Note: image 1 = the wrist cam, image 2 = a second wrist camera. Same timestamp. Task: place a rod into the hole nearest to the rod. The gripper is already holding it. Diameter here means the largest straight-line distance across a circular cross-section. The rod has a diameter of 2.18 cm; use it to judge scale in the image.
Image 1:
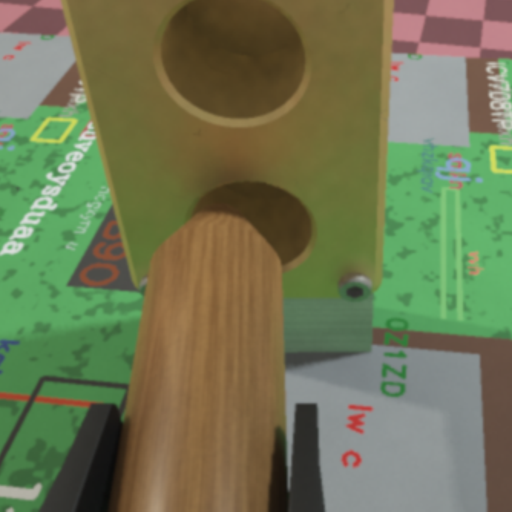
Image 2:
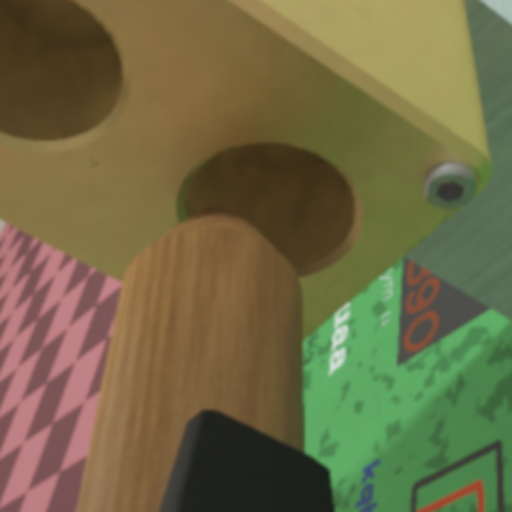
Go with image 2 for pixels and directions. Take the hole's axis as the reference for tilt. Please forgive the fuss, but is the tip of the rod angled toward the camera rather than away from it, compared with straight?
No
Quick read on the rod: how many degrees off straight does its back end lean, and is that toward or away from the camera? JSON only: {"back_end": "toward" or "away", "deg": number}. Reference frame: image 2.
{"back_end": "toward", "deg": 4}
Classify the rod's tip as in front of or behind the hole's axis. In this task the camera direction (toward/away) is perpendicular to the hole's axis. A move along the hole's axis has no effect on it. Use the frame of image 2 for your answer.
Behind
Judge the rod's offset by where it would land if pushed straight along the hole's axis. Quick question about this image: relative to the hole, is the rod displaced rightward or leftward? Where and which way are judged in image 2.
It's displaced leftward.
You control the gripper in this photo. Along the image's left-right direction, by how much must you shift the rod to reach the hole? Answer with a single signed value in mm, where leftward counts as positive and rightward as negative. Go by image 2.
-6.5 mm
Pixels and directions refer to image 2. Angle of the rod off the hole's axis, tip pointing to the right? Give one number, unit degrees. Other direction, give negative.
-3
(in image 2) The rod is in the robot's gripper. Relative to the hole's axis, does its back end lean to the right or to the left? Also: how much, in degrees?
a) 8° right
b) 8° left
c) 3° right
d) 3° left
c
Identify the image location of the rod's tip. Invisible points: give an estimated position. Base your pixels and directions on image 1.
(219, 219)
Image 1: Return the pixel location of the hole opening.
(251, 231)
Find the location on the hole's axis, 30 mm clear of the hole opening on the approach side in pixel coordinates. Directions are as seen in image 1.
(231, 367)
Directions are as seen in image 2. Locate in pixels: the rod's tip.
(218, 229)
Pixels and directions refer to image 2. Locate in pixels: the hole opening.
(269, 214)
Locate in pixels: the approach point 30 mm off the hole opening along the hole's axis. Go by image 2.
(249, 402)
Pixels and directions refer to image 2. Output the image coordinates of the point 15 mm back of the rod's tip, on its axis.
(211, 309)
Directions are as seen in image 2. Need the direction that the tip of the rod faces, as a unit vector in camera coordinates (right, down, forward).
[-0.06, -0.54, 0.84]
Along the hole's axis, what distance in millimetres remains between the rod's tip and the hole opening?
1.6 mm
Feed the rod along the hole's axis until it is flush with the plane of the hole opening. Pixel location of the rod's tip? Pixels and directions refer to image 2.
(219, 220)
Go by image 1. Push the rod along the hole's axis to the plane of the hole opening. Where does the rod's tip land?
(221, 213)
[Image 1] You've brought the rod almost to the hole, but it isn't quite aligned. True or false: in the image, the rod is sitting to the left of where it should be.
True
